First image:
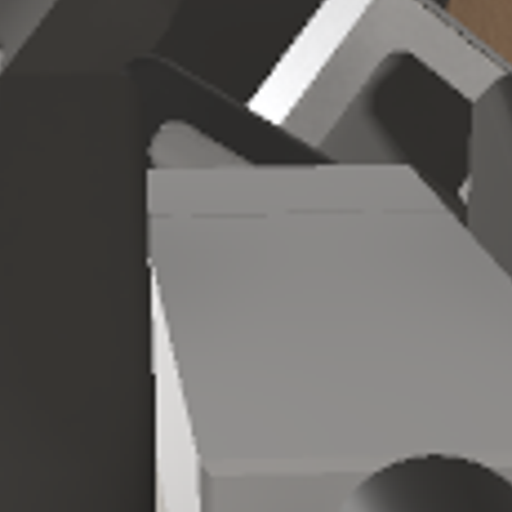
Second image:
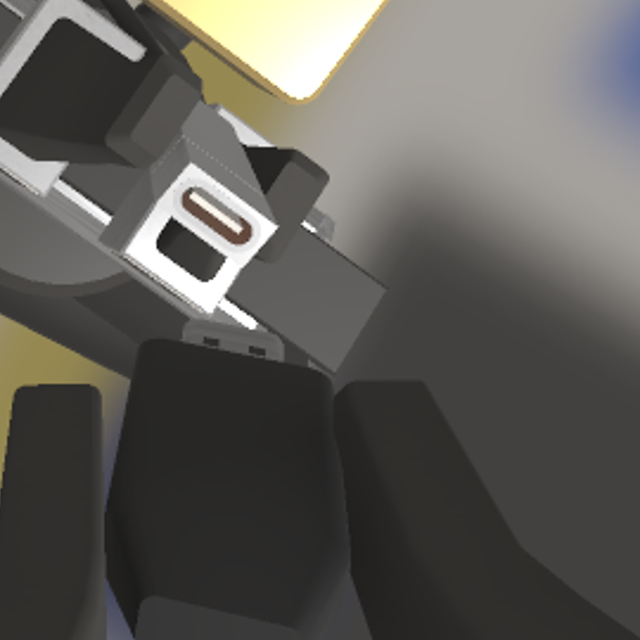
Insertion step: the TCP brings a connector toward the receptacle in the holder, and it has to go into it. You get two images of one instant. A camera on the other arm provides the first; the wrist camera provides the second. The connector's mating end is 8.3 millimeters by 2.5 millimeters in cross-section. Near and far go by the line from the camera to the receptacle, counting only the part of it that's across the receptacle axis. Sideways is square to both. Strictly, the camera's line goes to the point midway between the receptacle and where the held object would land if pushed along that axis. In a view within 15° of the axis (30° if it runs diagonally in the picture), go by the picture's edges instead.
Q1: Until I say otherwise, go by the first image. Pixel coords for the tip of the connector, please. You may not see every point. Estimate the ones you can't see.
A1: (222, 181)

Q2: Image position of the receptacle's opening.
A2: (270, 241)

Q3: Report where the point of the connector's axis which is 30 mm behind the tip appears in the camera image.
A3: (223, 153)

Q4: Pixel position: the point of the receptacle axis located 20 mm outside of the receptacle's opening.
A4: (223, 143)

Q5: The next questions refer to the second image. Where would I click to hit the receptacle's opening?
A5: (216, 215)

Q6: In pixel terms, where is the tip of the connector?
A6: (232, 336)

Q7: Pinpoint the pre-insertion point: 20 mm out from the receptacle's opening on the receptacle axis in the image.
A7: (247, 311)

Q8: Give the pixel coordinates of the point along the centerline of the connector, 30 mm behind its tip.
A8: (218, 633)

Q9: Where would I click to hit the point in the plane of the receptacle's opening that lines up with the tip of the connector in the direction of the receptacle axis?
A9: (203, 231)

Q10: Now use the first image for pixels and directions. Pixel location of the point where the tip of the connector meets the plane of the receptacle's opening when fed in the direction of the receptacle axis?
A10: (273, 296)

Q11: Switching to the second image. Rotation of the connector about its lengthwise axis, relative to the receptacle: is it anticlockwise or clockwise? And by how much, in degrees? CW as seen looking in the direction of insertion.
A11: anticlockwise, 31 deg

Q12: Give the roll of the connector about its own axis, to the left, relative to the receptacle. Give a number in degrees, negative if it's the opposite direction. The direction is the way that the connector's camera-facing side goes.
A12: 31

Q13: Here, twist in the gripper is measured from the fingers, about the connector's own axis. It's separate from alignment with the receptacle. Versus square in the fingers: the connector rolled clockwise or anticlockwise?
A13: clockwise

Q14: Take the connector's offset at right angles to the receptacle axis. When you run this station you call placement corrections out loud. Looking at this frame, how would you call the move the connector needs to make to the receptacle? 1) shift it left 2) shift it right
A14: 2

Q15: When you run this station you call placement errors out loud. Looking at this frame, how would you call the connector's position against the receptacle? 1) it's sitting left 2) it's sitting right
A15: 1

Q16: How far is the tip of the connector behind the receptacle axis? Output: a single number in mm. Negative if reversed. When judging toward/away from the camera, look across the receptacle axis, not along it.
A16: 1.2

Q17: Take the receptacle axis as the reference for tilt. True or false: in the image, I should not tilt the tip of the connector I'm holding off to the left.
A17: False

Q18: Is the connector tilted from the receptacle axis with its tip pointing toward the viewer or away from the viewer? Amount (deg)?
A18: toward, 1 deg

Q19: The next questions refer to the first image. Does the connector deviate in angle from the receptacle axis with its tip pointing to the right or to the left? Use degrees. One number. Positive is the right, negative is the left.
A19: -1

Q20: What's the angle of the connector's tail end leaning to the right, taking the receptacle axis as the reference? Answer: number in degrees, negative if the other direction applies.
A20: 1
